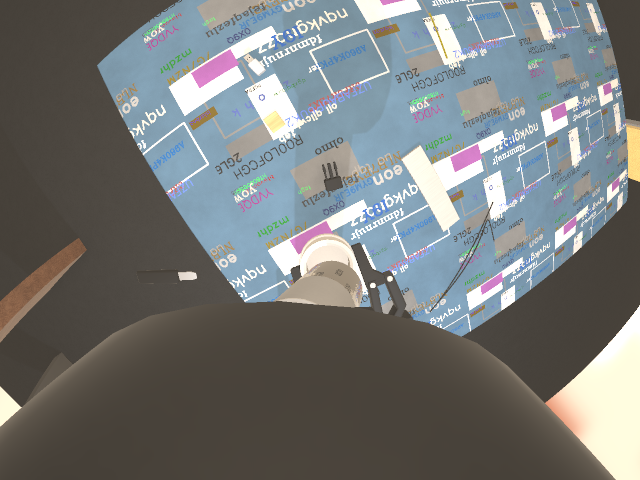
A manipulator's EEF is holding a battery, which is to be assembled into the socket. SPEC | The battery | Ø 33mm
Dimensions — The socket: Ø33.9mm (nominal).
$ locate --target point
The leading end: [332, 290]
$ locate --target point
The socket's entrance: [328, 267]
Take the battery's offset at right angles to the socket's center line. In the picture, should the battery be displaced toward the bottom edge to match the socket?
Yes

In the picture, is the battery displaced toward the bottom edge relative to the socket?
No

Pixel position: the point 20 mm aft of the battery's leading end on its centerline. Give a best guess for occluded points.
[324, 302]

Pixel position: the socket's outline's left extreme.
[306, 267]

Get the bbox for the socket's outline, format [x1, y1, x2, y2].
[306, 245, 350, 288]

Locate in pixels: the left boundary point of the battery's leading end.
[303, 288]

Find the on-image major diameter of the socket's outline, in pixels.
44 px

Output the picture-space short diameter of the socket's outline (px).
43 px

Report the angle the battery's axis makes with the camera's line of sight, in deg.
20.9 degrees

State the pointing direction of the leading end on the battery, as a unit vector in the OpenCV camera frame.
[0.22, -0.15, 0.96]

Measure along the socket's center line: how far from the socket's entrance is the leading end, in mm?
Hard to tell when looking along the axis: roughly 54 to 76 mm. A side view would help.

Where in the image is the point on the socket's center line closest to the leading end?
[332, 296]

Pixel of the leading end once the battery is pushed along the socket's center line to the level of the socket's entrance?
[328, 263]
